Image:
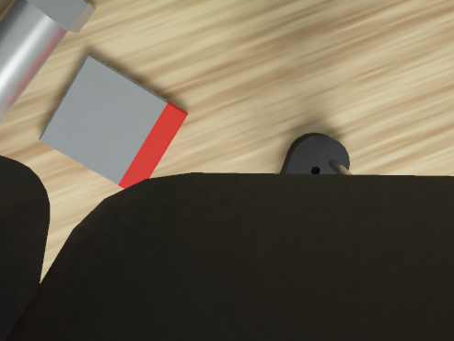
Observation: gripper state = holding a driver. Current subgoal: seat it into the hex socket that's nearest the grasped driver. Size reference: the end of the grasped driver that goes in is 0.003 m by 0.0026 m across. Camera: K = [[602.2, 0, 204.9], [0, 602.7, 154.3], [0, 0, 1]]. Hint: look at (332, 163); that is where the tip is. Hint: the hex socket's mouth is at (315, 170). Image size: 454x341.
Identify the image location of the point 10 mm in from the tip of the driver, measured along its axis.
(340, 170)

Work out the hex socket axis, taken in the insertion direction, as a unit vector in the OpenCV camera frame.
[-0.07, -0.17, 0.98]

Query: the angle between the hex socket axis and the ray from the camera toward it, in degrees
18°

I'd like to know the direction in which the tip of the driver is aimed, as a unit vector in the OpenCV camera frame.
[-0.01, -0.19, 0.98]

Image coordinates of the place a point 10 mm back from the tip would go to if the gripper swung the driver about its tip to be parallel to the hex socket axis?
(342, 169)

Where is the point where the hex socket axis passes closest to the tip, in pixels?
(322, 176)

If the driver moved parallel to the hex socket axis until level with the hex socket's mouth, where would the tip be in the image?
(325, 158)

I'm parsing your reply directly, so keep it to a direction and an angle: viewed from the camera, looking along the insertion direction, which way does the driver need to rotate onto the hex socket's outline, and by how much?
clockwise 18°

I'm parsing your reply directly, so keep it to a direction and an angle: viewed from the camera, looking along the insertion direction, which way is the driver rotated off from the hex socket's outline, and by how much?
counterclockwise 18°

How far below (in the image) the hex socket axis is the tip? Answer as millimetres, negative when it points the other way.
-4.1

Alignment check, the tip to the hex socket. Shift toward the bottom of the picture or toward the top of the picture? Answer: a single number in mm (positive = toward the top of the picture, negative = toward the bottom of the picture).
-4.1

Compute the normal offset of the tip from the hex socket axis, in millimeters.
5.2 mm
